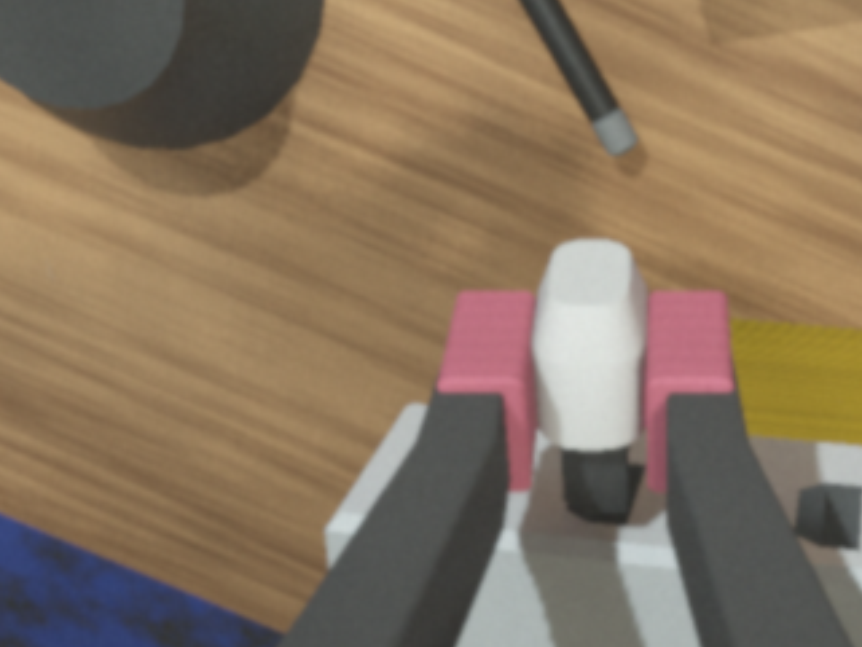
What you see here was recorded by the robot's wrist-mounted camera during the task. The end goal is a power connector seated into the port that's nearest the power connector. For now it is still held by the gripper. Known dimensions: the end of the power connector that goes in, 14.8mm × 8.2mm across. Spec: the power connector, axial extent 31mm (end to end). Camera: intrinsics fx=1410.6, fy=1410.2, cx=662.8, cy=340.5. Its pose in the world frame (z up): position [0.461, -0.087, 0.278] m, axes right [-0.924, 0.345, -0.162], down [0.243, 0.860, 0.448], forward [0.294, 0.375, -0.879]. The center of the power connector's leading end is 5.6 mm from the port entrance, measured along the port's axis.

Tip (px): [596, 476]
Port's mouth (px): [605, 491]
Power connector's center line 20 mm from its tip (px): [592, 350]
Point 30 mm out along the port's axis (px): [604, 290]
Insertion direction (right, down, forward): [-0.01, 0.89, 0.46]
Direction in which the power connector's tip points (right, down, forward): [0.00, 0.82, 0.57]
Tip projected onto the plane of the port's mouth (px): [597, 512]
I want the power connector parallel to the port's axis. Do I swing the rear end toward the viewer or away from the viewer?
Away
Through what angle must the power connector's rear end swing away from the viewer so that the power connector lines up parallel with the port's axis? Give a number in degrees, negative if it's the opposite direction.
7
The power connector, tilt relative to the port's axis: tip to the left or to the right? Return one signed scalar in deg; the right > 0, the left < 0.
1
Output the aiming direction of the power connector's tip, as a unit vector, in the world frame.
[0.37, 0.92, -0.13]
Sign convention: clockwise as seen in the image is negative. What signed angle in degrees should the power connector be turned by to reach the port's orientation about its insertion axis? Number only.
-9
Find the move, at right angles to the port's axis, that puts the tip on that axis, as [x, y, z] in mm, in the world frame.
[-0.1, 0.0, -5.1]
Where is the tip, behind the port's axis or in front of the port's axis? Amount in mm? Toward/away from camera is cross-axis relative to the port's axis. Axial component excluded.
5.0 mm in front
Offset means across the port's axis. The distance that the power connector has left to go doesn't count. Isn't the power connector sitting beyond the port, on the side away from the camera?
No
